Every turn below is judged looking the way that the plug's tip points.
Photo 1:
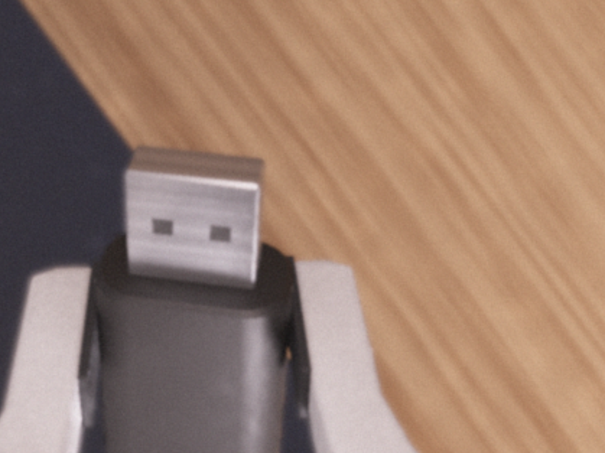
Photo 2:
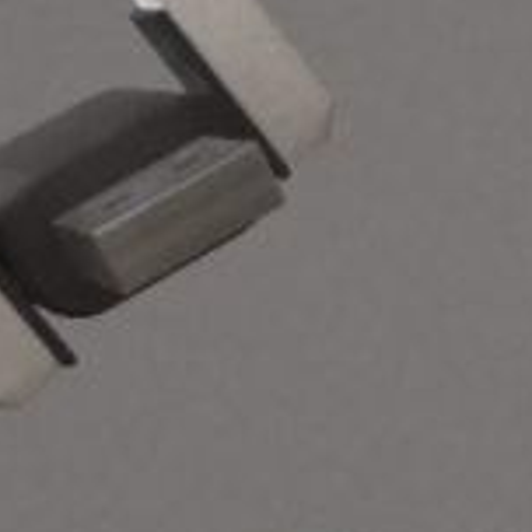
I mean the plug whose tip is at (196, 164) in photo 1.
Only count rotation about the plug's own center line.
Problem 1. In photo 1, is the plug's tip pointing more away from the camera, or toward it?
Toward
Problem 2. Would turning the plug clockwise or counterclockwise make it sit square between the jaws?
Clockwise
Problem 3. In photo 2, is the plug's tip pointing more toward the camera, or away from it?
Toward
